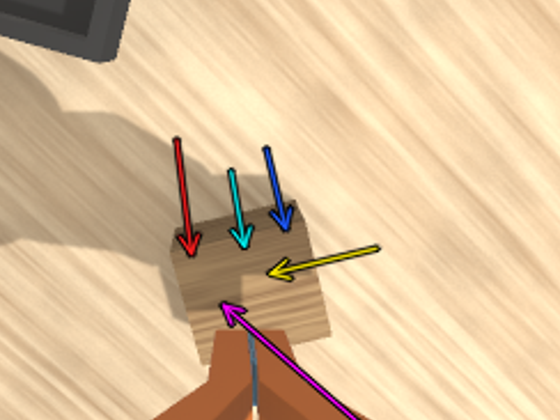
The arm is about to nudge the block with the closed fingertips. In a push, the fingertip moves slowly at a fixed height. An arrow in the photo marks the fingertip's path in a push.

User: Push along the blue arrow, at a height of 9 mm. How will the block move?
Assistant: It slides, and turns clockwise by about 15° (seen from above).
